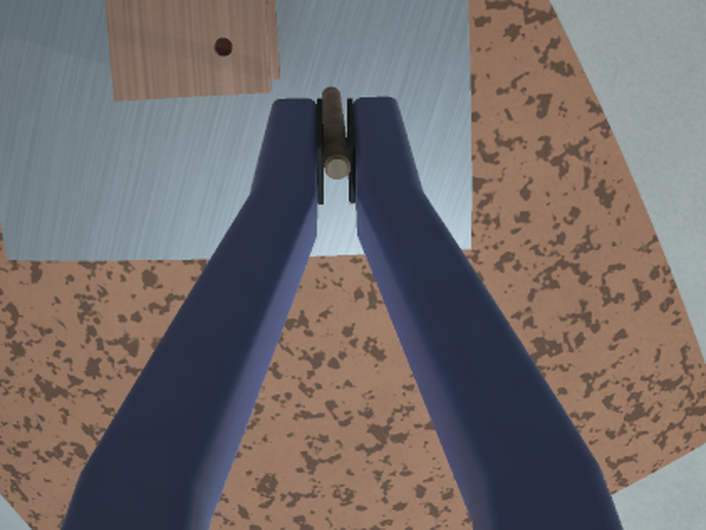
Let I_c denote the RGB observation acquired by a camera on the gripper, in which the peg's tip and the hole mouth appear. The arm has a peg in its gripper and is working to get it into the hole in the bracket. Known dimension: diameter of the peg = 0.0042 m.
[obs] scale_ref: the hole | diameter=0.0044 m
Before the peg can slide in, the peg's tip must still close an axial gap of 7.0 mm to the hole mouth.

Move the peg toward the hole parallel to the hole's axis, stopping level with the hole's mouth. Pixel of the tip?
(331, 90)
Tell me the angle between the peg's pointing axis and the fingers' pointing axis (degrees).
19.0
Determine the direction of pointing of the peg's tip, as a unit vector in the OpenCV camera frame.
[0.00, -0.30, 0.96]
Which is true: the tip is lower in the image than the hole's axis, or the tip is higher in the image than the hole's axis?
lower
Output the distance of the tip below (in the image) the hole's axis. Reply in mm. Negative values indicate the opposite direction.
10.0
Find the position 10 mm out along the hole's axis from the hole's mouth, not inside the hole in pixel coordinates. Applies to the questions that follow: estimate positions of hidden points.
(215, 51)
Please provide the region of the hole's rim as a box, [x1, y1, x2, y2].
[213, 37, 232, 56]
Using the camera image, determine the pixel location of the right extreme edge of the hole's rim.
(232, 47)
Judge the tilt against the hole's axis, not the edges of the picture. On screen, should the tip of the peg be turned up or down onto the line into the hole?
down
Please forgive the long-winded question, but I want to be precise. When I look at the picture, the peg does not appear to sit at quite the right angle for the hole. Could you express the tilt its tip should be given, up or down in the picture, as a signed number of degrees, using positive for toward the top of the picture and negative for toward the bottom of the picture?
-4.7°
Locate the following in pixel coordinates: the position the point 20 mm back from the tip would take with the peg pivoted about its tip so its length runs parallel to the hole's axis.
(328, 111)
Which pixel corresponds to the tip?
(331, 95)
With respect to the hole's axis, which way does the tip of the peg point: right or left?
left
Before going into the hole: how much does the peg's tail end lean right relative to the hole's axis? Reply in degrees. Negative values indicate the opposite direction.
2.5
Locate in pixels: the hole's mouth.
(223, 47)
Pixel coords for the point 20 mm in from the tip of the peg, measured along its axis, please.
(333, 120)
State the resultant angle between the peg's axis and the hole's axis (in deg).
5.3
